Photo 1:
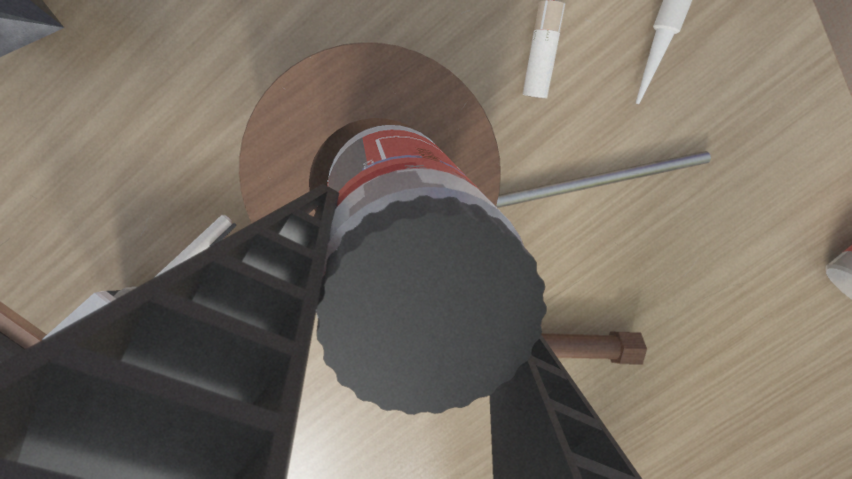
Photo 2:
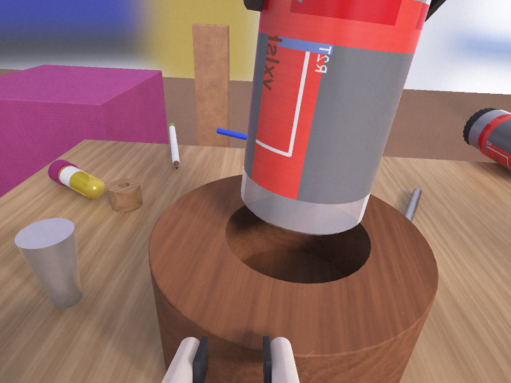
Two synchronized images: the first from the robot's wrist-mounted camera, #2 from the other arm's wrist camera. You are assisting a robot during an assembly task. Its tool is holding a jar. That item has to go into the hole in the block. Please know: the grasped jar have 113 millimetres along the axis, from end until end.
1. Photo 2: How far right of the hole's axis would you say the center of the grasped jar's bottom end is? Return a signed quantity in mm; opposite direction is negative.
0.1
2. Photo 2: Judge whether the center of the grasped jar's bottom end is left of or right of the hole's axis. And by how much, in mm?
0.1 mm right
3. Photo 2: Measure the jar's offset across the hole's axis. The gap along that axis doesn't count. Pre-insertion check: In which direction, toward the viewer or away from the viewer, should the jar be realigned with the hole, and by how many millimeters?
Toward the viewer, 6.6 mm
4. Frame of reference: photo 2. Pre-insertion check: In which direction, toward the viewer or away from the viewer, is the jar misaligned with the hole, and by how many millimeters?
Away from the viewer, 6.6 mm
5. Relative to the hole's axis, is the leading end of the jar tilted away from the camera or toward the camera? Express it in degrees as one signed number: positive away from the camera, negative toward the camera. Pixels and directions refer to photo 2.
-2
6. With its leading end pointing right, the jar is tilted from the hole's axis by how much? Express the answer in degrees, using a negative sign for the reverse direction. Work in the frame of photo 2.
-4
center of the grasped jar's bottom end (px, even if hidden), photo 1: (390, 186)
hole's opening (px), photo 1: (378, 187)
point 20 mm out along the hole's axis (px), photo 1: (377, 198)
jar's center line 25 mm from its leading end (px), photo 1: (395, 203)
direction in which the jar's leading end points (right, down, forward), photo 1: [-0.16, -0.37, 0.92]
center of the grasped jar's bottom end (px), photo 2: (300, 202)
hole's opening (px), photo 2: (297, 231)
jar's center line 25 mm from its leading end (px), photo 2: (311, 150)
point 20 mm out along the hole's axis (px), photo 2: (301, 193)
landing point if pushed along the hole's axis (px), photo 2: (298, 223)
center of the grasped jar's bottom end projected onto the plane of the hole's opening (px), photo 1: (389, 180)
